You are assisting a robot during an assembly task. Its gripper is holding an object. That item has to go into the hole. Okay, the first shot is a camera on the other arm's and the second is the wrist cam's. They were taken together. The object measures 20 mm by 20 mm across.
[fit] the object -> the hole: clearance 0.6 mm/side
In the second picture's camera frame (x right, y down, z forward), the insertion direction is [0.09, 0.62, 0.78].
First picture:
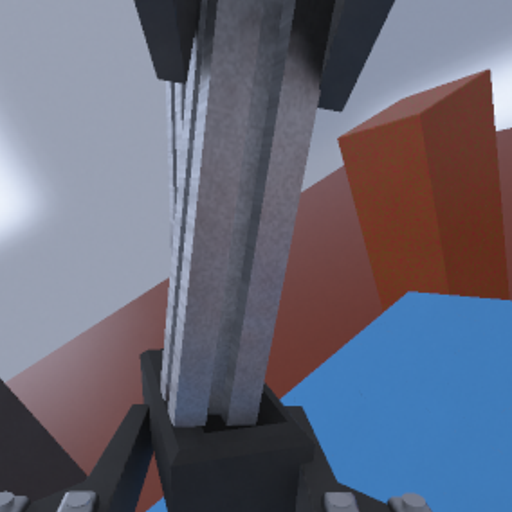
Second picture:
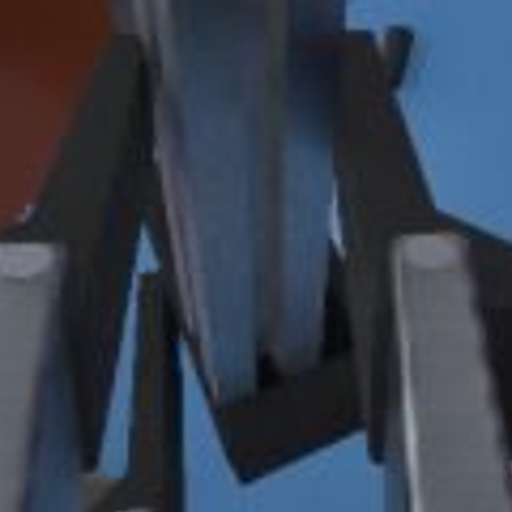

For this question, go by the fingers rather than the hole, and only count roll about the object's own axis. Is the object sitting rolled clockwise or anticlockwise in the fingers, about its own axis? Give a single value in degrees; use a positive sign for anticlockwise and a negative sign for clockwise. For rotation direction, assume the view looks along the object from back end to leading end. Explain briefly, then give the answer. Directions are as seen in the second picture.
Across its leading end, its midline runs from (199, 356) to (298, 317)
Square in the fingers, that would run from (196, 337) to (302, 335)
So it's rolled about 21° anticlockwise
Final answer: +21

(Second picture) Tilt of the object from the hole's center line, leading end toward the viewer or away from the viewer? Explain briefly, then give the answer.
If it were straight, the object would be seen about 21° from end-on
It's seen about 23° from end-on
Its back end leans 23 - 21 = 2° away from the viewer, so its leading end points toward the viewer
Final answer: Toward

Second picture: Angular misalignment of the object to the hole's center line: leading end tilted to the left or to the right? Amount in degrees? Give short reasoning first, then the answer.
Leading end at (249, 336)
50 mm back along its center line: (242, 198)
If it were straight, that would be at (206, 218)
The difference has a component of 40.7 px to the right
At about 6.68 px/mm, that's 40.7 / 6.68 = 6.1 mm
Its back end leans asin(6.1 / 50) = 7° that way, so its leading end points to the left
Final answer: Left, 7°

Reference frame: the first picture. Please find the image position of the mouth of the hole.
(234, 406)

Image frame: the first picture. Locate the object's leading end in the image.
(205, 405)

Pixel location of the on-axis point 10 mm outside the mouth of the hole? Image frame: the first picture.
(236, 371)

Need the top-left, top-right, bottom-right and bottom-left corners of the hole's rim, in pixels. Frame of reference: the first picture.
(186, 392), (259, 384), (288, 422), (204, 433)

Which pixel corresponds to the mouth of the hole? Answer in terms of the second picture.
(287, 319)

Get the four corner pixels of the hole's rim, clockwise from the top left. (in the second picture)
(217, 293), (316, 250), (361, 346), (256, 394)

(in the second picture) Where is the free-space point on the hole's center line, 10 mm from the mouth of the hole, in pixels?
(282, 299)

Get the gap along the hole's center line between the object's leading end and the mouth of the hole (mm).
1.6 mm

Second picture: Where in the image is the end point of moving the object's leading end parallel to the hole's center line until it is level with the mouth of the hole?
(250, 339)

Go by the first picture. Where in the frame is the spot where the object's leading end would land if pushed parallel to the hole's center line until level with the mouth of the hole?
(205, 411)

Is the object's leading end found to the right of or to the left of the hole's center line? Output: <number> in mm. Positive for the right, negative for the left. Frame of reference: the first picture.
-7.5

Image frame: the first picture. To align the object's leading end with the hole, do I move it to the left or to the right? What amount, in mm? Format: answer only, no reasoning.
Right, 7.5 mm

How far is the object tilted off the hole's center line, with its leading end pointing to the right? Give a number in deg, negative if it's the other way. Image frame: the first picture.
-7

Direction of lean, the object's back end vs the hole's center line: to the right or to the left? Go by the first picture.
Right
